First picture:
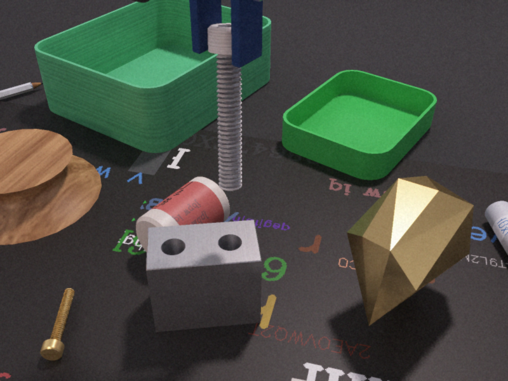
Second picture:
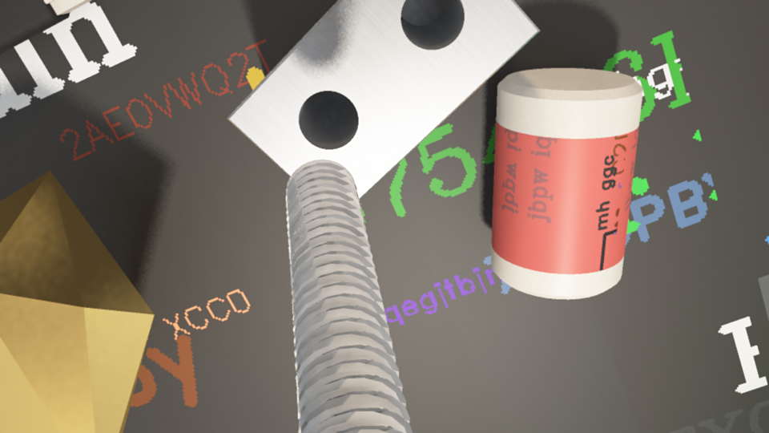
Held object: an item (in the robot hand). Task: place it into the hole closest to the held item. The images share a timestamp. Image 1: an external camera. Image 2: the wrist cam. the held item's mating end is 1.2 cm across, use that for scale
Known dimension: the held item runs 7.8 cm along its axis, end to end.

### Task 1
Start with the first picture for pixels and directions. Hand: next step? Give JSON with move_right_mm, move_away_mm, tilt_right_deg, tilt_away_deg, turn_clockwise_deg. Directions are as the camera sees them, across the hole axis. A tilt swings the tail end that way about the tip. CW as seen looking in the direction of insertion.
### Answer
{"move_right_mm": -1.0, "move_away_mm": -3.2, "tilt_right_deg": -1, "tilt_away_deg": -14, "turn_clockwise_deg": 0}
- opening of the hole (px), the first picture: (230, 242)
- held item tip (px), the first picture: (230, 186)
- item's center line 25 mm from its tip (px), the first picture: (229, 139)
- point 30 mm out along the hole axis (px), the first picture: (228, 199)
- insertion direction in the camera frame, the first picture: [-0.01, 0.79, 0.61]
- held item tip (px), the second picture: (321, 188)
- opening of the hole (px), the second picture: (328, 120)
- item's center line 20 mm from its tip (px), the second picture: (330, 258)
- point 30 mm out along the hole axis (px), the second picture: (315, 161)
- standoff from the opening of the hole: 35.5 mm
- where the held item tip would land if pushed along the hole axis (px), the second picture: (335, 134)
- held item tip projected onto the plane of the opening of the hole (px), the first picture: (231, 238)
